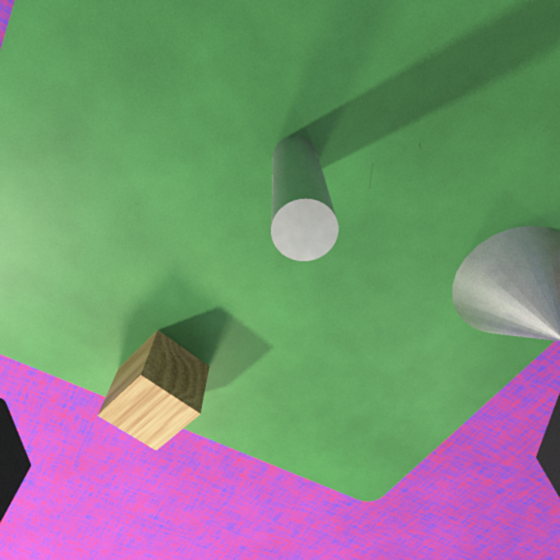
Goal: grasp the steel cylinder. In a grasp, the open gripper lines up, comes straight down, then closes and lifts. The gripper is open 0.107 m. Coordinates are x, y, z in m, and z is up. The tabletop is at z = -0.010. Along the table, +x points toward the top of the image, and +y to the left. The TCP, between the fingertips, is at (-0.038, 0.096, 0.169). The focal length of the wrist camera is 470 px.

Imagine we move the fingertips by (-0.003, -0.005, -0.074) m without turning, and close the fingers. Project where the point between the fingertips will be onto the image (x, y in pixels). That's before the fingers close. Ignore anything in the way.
(293, 268)

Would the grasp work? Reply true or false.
false

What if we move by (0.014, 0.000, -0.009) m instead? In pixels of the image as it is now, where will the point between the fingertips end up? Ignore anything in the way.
(282, 345)

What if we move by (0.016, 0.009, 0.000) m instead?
(233, 366)
